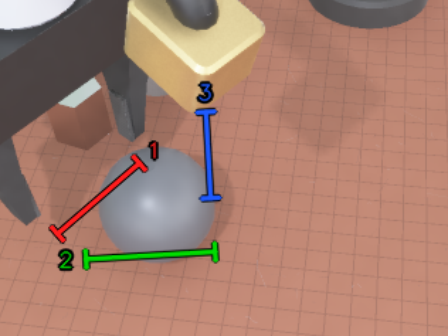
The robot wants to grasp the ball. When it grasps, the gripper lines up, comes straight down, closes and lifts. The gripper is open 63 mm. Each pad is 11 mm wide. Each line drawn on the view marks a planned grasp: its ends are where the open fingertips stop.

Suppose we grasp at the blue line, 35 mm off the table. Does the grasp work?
No
